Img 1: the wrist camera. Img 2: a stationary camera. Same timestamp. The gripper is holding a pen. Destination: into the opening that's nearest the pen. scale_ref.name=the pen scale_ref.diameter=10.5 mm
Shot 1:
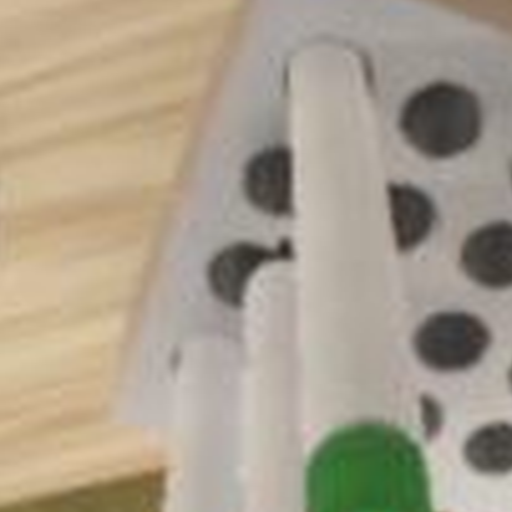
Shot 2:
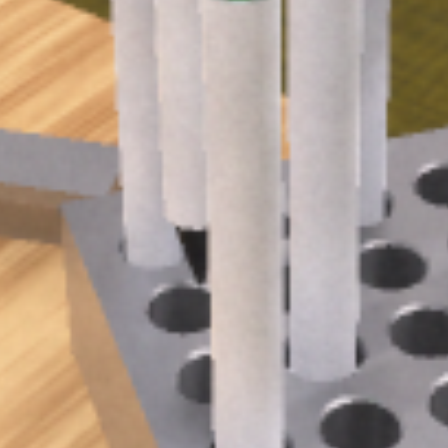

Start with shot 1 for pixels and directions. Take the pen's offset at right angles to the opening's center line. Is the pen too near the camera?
No
